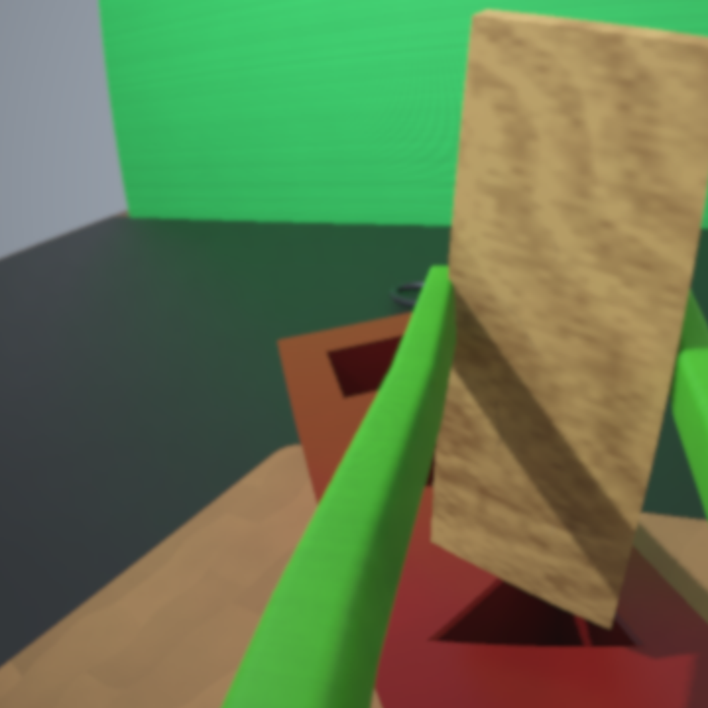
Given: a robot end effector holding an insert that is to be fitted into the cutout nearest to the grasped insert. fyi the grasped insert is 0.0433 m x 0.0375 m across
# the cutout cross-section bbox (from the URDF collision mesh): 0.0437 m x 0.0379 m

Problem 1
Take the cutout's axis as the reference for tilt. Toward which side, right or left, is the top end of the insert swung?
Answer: right

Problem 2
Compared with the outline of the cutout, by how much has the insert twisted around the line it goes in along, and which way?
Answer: Clockwise, 25°.

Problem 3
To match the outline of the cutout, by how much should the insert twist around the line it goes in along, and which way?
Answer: Anticlockwise, 25°.

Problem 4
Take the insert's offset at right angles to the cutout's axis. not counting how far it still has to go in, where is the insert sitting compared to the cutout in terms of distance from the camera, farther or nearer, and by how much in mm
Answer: farther, 1.3 mm

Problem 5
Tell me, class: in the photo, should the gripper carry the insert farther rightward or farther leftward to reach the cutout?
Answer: It should carry it farther leftward.

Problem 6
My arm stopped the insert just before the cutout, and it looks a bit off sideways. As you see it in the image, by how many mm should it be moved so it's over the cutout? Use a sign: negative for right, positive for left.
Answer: +2.2 mm
